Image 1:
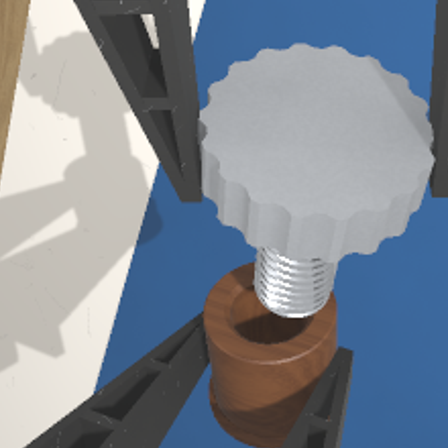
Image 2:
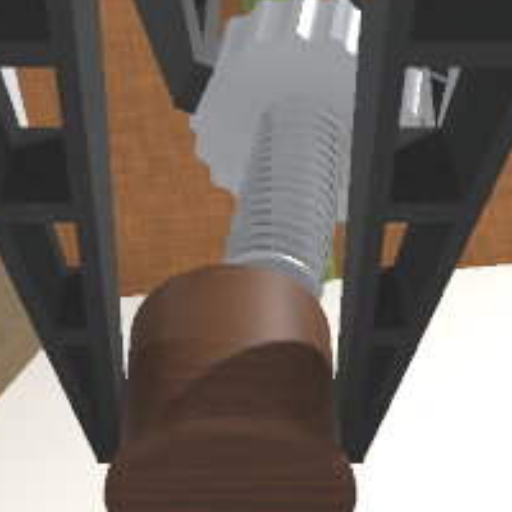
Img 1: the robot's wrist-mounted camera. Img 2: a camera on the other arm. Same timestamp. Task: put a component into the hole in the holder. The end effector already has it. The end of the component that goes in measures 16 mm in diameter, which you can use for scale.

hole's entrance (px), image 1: (269, 307)
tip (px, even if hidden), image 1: (292, 285)
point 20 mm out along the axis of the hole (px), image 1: (264, 241)
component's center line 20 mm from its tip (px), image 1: (302, 226)
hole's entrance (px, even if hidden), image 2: (230, 340)
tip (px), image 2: (269, 294)
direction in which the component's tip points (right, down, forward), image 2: [-0.17, 0.80, -0.57]
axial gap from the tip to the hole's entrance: 9.5 mm
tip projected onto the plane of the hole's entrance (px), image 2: (270, 339)
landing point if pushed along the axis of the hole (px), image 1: (294, 316)
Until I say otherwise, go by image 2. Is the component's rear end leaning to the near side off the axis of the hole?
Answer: yes
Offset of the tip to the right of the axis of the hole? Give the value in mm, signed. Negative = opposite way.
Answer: 5.7
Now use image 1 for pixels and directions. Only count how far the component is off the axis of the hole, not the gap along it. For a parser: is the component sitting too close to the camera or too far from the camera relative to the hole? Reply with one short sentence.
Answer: It is too close to the camera.
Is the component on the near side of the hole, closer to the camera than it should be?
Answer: Yes
